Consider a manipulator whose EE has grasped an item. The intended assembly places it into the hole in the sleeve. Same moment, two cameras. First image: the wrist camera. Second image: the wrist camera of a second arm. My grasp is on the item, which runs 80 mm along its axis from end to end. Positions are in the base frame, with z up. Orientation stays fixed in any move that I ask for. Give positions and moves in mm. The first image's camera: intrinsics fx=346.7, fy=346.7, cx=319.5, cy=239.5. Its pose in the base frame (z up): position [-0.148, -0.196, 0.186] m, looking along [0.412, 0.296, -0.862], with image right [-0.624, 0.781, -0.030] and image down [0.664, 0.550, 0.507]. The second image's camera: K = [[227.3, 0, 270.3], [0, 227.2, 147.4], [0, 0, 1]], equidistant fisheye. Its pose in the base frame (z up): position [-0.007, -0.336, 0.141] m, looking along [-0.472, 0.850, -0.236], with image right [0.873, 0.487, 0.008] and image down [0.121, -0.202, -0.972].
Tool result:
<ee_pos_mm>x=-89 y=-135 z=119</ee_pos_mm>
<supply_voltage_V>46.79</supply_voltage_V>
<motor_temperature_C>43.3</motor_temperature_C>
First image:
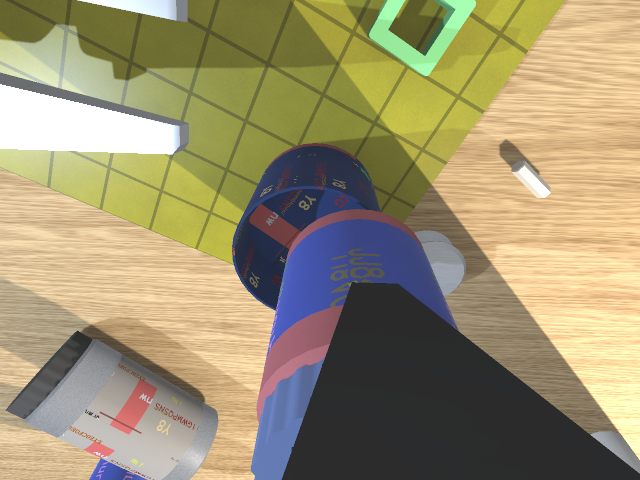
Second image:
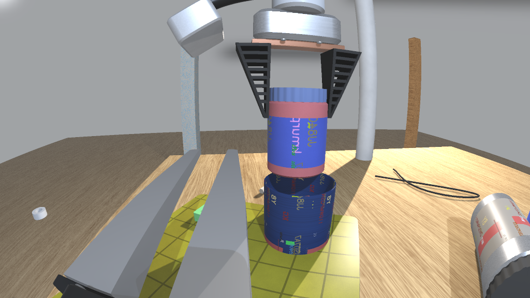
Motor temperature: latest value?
43.3 C
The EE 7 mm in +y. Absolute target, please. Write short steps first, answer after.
Now at x=-89 y=-135 z=119
Move by x=0 y=7 z=0
x: -89 + 0 = -89
y: -135 + 7 = -128
z: 119 + 0 = 119
Answer: x=-89 y=-128 z=119
